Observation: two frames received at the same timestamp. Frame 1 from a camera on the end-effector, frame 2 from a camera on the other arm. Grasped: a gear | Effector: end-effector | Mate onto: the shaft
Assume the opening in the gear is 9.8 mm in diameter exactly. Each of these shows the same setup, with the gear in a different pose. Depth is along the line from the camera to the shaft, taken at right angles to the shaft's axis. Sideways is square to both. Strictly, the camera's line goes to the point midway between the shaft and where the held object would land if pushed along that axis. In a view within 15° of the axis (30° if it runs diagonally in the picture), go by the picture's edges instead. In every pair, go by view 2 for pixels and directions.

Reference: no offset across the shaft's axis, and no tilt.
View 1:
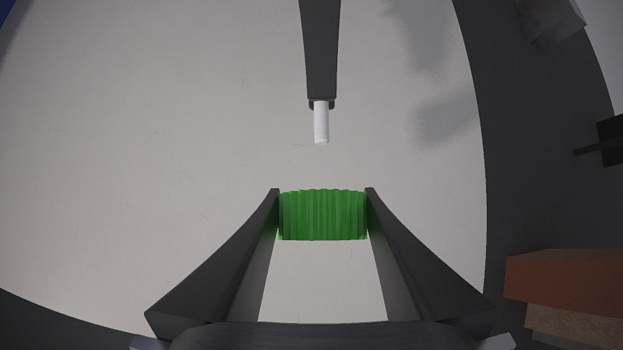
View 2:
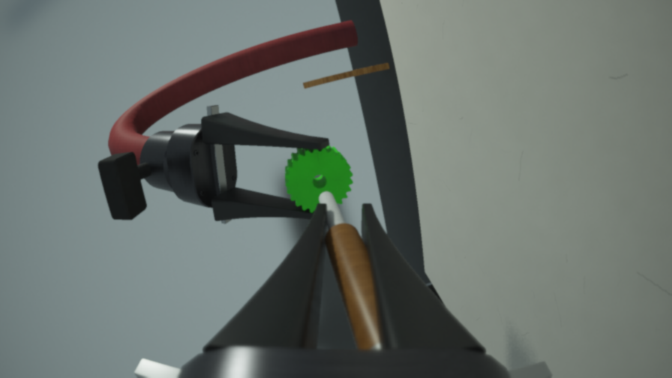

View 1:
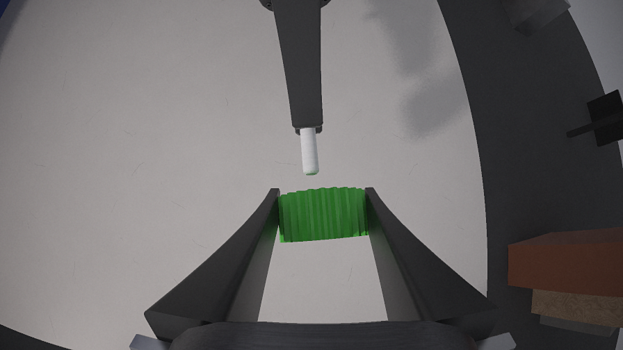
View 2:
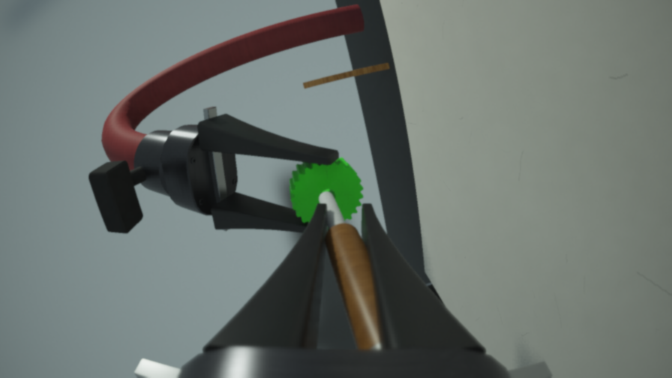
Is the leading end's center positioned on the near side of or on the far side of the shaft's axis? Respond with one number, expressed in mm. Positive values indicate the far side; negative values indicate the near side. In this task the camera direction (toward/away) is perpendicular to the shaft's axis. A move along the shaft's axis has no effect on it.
4.7

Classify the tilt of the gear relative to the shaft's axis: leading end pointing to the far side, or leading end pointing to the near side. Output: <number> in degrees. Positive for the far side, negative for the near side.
0

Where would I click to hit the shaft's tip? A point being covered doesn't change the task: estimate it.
(325,197)

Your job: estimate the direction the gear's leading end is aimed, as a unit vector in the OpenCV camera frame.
[0.19, 0.34, -0.92]

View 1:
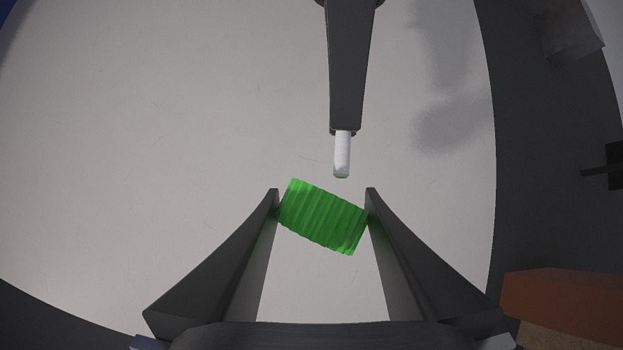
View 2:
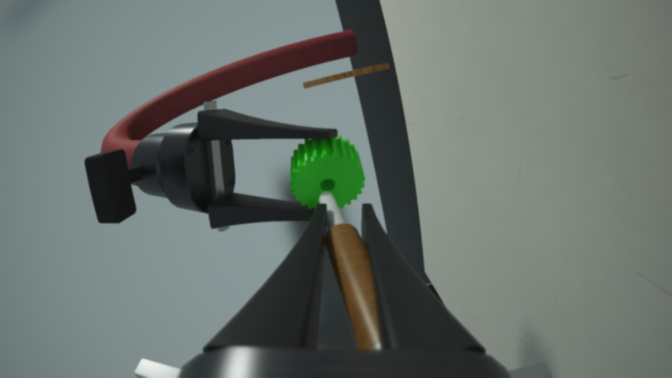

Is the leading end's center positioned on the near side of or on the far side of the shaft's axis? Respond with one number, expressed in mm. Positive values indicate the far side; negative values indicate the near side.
-2.8

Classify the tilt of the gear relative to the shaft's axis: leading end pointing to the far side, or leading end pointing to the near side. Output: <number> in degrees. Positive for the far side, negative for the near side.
19

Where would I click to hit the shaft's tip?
(325,197)

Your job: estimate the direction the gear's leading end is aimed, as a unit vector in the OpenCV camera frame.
[0.10, 0.66, -0.74]

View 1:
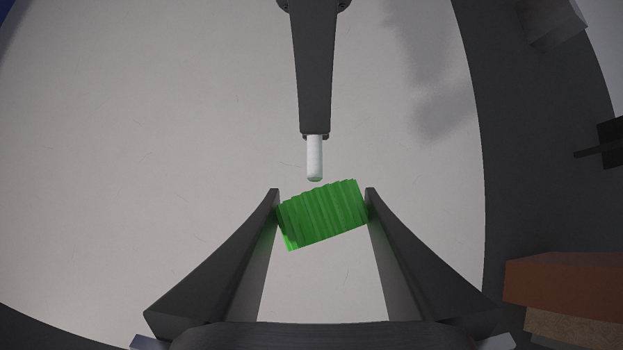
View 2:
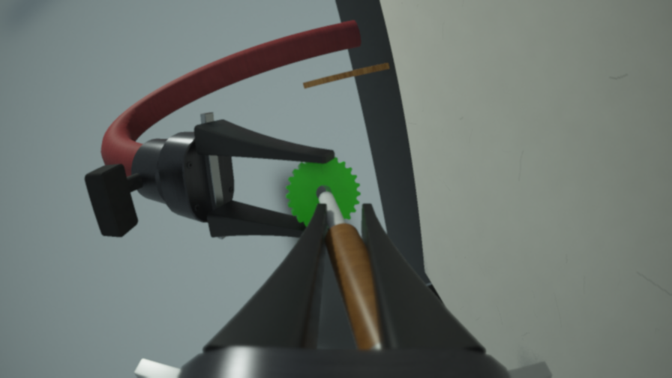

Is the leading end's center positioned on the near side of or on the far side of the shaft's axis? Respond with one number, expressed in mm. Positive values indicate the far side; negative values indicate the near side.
0.1

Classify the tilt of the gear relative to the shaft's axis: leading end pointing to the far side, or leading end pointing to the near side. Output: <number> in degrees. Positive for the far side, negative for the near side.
-18

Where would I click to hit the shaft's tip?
(325,197)

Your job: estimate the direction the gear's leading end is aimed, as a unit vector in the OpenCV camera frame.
[0.18, 0.01, -0.98]
